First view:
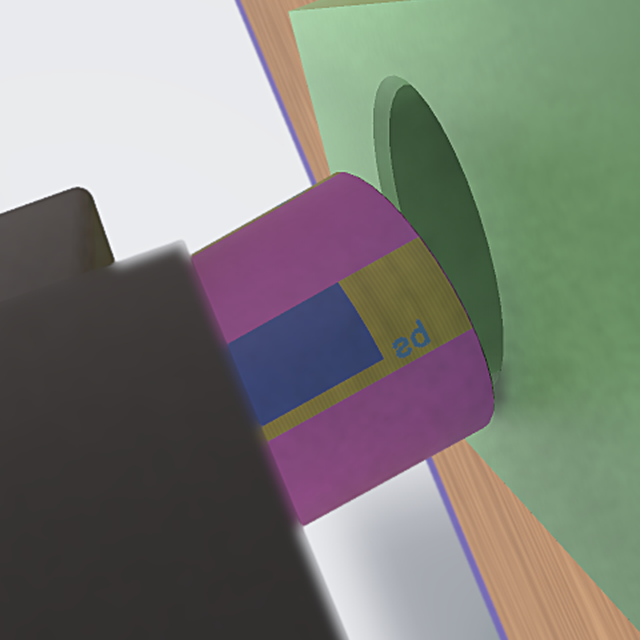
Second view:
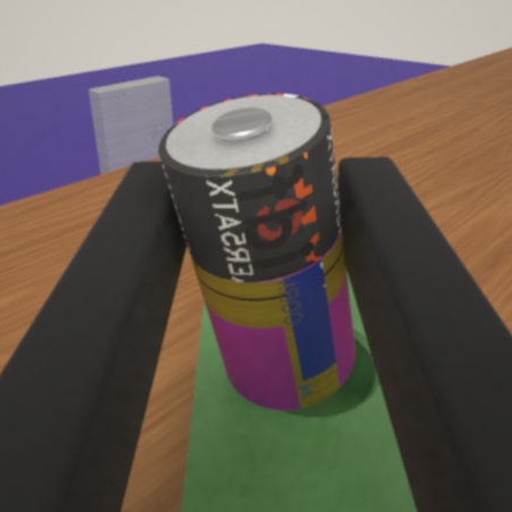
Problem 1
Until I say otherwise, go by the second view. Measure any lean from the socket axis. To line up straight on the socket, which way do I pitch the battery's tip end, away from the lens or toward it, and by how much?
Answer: Toward the lens, 9°
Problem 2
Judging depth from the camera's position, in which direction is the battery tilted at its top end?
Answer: Toward the camera's position
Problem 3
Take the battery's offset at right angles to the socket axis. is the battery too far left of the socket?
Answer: yes
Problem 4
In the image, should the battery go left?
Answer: No
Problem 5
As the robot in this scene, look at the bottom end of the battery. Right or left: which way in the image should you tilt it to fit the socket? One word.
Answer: left
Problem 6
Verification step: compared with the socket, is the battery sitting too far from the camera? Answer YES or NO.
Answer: NO
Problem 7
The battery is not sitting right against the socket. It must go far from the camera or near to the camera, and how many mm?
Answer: Far from the camera, by 2.2 mm.
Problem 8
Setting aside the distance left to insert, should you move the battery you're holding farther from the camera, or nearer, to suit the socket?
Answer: Farther
